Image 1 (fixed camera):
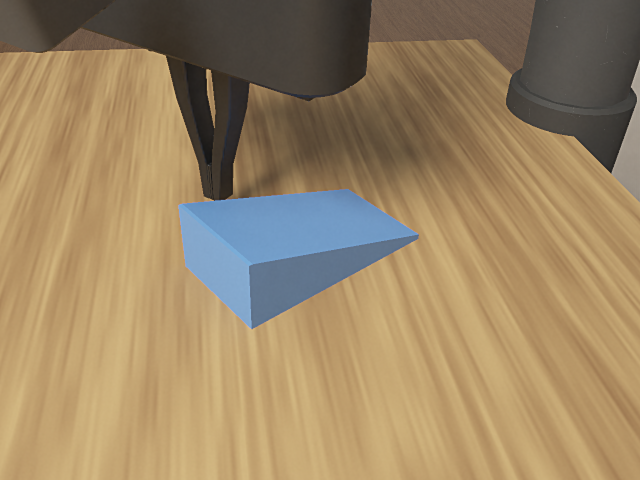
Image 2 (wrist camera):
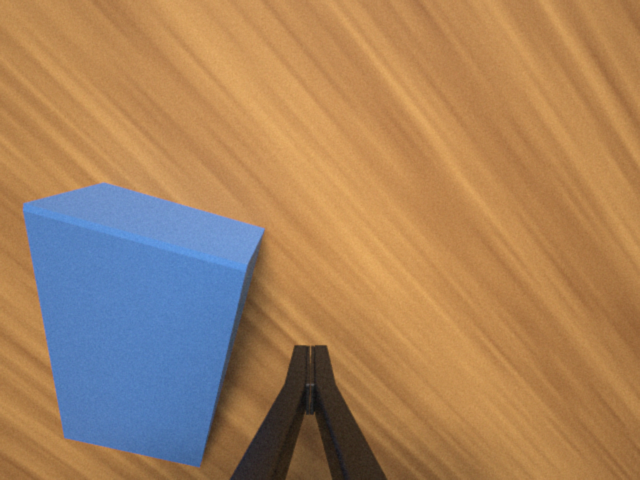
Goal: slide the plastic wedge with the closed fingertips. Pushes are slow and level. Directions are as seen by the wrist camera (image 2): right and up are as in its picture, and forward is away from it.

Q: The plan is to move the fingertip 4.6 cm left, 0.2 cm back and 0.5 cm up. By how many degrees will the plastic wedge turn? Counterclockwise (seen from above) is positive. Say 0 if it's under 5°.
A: -10

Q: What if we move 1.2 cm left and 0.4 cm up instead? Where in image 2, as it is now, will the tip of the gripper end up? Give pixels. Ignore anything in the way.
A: (276, 346)

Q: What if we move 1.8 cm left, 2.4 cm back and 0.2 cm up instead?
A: (248, 379)

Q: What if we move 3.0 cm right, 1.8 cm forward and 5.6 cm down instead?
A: (384, 479)
